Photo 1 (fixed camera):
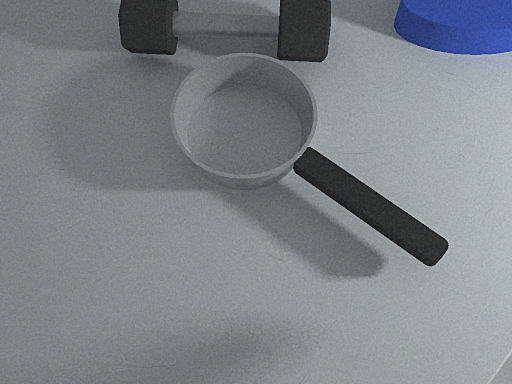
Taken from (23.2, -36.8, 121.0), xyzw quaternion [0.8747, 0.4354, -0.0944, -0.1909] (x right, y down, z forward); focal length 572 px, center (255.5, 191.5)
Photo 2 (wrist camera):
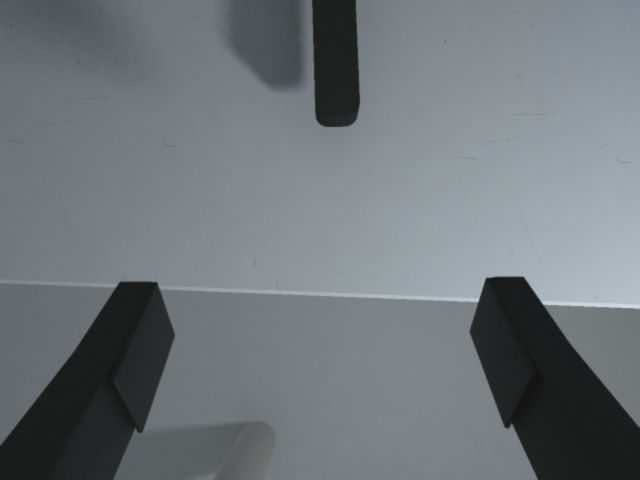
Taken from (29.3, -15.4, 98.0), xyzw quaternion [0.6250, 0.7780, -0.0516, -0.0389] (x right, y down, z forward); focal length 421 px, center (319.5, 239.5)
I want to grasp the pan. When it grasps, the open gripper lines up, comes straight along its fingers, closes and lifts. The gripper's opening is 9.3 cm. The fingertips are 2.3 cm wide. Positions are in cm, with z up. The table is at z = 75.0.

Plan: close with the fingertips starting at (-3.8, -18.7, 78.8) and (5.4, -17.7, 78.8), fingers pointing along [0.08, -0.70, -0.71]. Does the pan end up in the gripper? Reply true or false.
false
